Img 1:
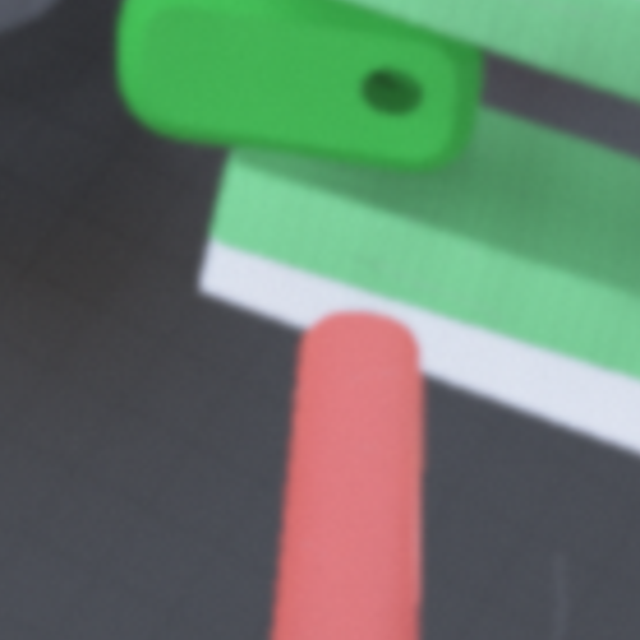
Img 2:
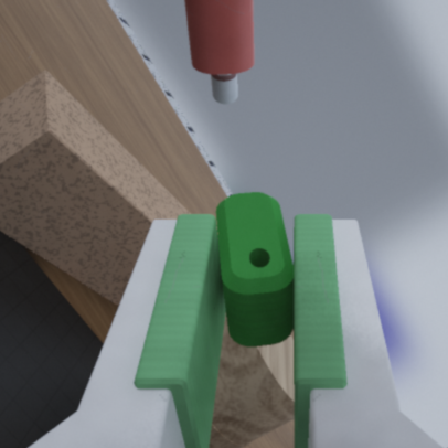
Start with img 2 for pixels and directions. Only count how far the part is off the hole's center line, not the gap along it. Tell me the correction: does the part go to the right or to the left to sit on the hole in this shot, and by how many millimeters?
To the right, 3.4 millimeters
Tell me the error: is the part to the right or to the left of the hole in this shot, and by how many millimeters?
To the left, 3.4 millimeters
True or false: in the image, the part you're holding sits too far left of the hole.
True
